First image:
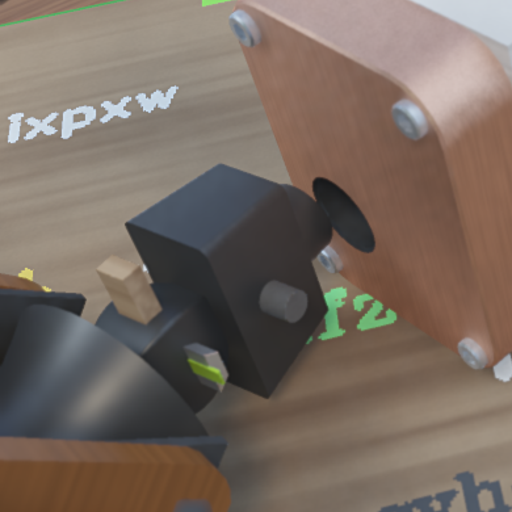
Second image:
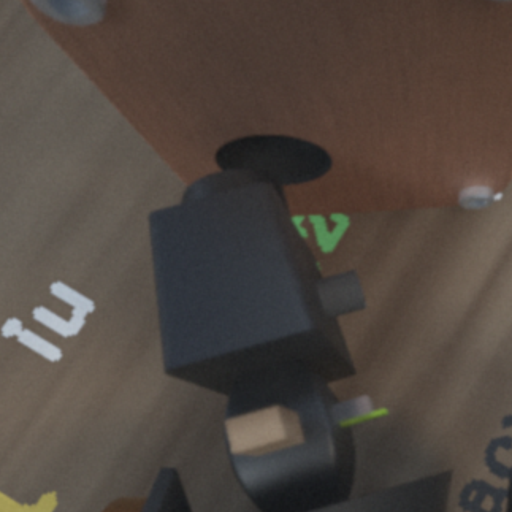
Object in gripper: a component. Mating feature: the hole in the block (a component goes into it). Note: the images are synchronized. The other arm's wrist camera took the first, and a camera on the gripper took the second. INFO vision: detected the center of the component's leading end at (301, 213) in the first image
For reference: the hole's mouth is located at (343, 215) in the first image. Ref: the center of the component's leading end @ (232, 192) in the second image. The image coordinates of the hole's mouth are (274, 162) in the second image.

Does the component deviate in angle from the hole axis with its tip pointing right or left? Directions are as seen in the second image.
left

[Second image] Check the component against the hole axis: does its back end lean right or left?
right

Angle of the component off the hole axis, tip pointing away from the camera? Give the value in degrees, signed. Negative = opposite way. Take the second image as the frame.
4

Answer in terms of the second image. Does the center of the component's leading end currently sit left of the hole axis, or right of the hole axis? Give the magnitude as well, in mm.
left, 5.7 mm

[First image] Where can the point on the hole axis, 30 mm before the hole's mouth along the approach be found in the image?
(200, 321)

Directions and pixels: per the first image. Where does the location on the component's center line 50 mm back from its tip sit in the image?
(90, 424)

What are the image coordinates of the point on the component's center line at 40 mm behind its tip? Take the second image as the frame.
(306, 479)

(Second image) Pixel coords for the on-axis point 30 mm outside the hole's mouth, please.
(283, 377)

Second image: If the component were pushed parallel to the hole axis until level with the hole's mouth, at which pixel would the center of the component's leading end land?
(231, 163)

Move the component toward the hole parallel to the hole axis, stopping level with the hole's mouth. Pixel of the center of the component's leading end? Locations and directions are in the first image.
(321, 199)

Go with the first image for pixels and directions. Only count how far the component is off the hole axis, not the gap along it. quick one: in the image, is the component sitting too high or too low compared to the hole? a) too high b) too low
a

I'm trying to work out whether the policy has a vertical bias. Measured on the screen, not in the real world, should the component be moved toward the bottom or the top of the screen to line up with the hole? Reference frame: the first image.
Bottom
